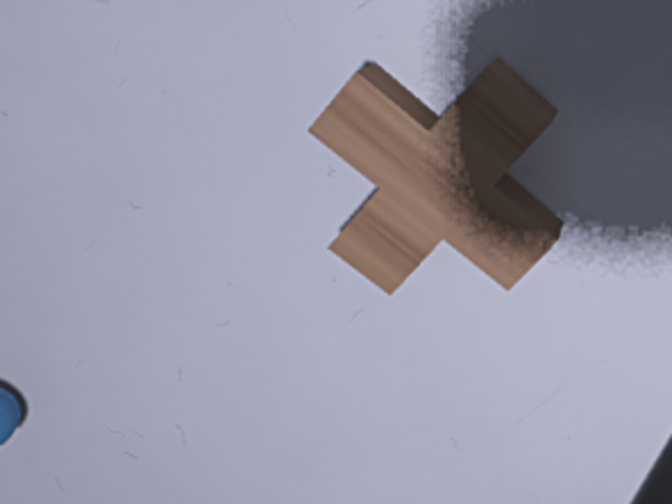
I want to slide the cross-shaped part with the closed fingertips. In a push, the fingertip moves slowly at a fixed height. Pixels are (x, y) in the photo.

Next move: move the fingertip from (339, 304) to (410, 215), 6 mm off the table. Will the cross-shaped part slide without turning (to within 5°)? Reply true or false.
true
